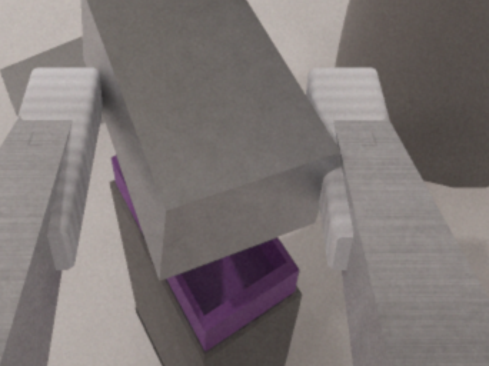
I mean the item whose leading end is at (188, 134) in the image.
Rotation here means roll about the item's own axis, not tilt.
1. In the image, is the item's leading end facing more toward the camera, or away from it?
away
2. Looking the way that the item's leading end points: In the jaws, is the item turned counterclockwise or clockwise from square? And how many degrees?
counterclockwise, 23°
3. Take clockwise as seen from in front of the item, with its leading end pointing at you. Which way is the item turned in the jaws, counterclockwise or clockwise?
clockwise
